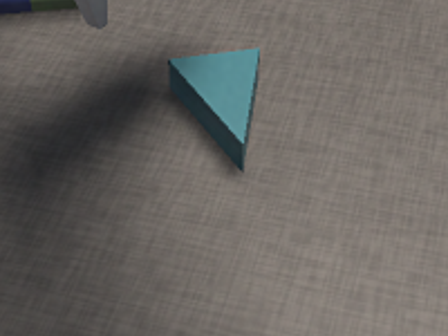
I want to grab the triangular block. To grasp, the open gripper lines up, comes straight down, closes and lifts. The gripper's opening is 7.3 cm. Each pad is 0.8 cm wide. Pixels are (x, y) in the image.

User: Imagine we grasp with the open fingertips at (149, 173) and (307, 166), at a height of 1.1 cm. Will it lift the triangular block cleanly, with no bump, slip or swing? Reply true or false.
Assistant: false
